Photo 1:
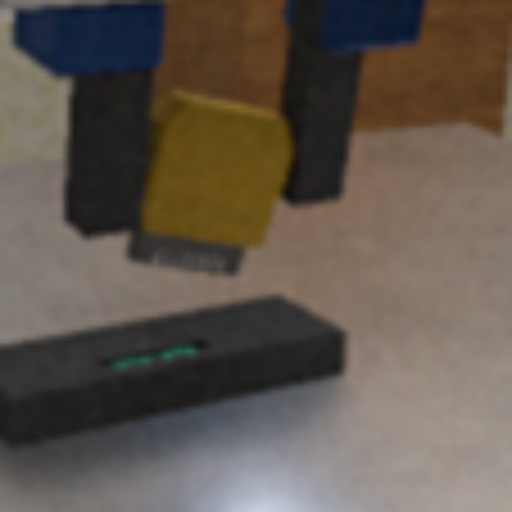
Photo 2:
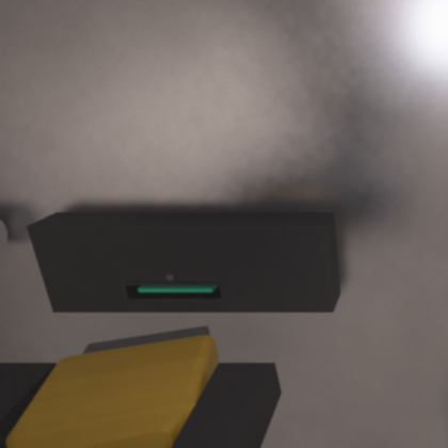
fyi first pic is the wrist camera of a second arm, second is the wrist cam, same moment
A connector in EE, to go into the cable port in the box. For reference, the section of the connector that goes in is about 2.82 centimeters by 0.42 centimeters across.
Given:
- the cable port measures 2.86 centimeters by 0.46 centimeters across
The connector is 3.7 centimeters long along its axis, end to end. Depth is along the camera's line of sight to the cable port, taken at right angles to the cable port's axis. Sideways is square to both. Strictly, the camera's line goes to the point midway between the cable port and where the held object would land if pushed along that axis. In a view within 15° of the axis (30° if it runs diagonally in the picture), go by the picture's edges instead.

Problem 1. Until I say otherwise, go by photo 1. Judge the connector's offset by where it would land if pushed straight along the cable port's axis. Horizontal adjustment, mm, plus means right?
-5.4 mm

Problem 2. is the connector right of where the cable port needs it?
yes

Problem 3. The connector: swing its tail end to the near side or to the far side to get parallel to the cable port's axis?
Near side

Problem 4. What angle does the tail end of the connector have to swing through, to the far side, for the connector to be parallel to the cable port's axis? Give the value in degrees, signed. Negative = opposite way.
-6

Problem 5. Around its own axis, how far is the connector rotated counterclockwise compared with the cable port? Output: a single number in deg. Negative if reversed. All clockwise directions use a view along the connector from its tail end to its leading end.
0

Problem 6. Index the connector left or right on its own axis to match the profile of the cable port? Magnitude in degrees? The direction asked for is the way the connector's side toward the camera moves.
0 deg
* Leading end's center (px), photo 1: (181, 267)
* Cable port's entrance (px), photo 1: (156, 353)
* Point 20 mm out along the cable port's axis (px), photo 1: (157, 269)
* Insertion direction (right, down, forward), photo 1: [-0.03, 0.91, 0.41]
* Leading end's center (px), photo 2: (151, 340)
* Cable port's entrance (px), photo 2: (173, 291)
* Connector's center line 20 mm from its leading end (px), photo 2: (126, 396)
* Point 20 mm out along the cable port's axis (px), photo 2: (132, 331)
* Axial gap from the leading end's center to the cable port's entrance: 0.0205 m
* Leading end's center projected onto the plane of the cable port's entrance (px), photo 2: (191, 298)
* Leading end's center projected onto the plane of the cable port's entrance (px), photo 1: (180, 353)
